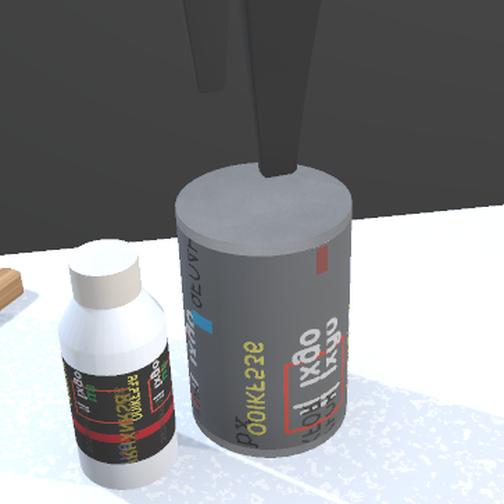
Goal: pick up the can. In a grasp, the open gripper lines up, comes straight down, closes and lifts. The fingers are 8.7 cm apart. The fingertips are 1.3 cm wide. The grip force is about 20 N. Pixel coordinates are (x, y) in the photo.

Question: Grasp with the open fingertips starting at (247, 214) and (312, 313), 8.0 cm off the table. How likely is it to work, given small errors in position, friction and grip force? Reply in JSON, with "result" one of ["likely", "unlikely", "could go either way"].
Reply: {"result": "likely"}
